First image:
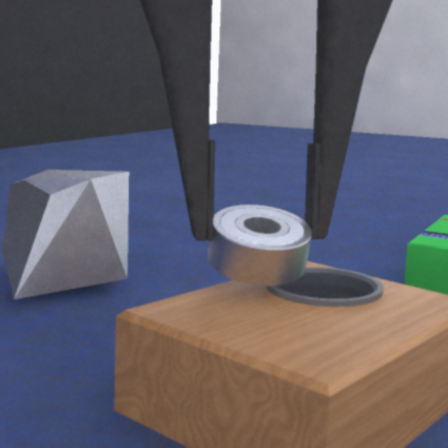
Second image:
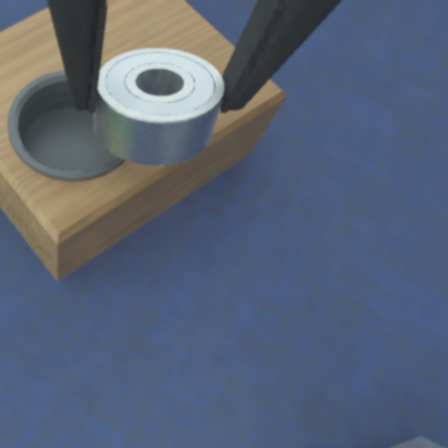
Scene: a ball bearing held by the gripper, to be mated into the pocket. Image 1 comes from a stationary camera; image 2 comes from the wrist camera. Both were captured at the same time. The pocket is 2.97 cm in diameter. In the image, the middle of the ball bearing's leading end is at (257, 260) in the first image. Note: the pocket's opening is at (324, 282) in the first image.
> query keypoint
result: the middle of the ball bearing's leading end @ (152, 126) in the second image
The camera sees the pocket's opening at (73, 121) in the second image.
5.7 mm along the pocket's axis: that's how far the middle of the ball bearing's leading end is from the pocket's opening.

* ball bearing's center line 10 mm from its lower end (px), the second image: (158, 88)
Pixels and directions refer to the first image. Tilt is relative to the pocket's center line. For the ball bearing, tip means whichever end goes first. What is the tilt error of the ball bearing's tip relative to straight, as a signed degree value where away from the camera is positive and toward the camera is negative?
+13.2°
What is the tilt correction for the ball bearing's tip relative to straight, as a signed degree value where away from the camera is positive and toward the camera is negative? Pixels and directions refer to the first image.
-13.2°
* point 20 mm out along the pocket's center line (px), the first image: (329, 216)
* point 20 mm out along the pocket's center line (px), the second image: (76, 58)
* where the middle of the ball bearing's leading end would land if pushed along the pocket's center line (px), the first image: (256, 278)
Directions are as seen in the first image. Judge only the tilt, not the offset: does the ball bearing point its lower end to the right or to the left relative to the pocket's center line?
left
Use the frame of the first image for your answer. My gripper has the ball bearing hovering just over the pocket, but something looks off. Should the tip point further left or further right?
Further right.
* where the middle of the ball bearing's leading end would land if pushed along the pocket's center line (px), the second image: (148, 140)
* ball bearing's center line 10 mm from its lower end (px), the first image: (261, 230)
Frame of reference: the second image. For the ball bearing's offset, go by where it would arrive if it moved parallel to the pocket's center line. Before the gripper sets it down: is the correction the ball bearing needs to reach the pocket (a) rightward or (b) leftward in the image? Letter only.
b
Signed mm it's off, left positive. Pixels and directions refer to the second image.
-20.2 mm
